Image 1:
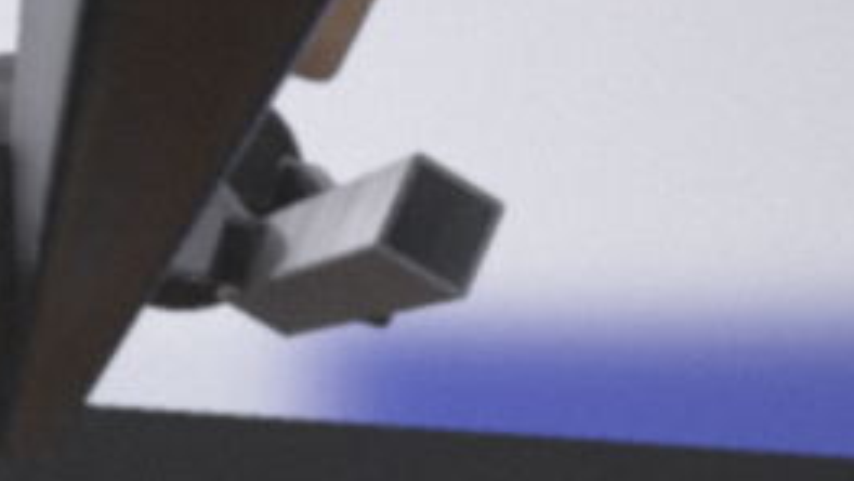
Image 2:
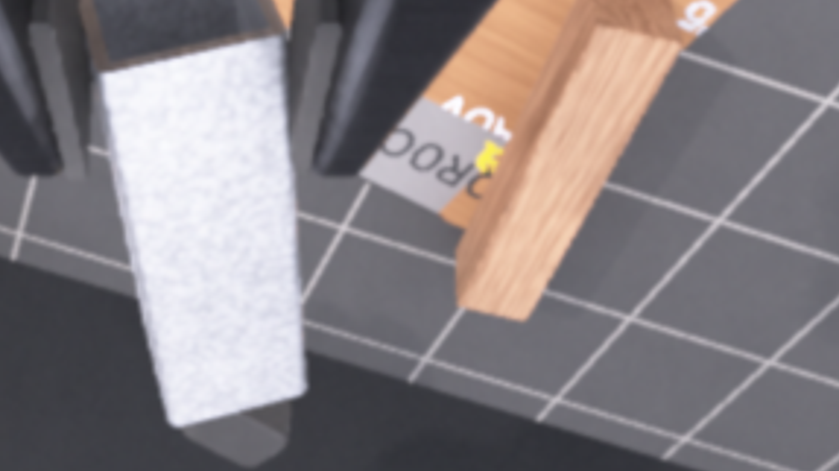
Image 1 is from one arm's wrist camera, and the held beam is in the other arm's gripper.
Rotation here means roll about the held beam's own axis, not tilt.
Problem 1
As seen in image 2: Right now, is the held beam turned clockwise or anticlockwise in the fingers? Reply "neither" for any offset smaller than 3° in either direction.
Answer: Anticlockwise
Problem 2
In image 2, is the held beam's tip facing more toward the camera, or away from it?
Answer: Away
